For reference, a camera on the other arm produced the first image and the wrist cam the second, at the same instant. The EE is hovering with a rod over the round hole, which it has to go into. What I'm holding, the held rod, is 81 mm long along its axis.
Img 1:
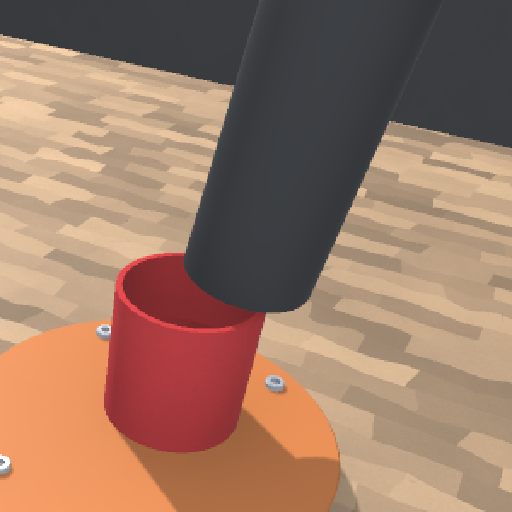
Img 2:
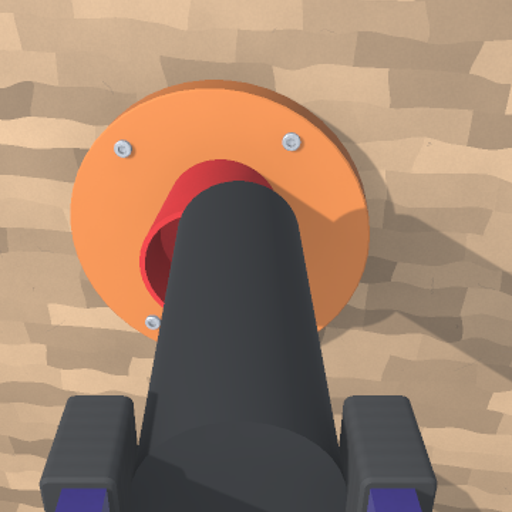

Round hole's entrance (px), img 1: [191, 289]
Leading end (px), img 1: [247, 273]
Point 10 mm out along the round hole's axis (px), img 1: [198, 250]
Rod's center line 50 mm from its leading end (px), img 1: [328, 54]
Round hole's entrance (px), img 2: [204, 269]
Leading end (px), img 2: [238, 237]
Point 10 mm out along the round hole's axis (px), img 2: [198, 289]
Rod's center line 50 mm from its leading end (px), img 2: [238, 363]
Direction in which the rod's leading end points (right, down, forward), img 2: [0.00, -0.47, 0.88]
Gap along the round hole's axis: 2.0 mm
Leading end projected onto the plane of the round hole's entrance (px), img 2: [239, 233]
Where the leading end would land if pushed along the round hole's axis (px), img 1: [245, 280]
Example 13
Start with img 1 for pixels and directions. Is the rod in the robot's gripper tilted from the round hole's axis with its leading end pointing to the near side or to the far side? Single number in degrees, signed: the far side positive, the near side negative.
2.3
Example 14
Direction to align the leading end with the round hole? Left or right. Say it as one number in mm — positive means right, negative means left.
-11.9
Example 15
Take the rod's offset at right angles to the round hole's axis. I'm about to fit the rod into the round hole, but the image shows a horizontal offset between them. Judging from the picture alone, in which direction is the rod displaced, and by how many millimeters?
Right, 11.9 mm.
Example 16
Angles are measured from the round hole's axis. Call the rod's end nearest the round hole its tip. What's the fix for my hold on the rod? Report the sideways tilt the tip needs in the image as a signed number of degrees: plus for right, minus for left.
6.3°
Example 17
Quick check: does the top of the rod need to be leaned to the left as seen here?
Yes.
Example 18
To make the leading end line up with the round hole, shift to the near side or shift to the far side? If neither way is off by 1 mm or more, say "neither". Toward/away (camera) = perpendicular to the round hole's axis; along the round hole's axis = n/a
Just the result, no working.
Near side
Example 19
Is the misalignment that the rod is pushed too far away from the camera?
Yes
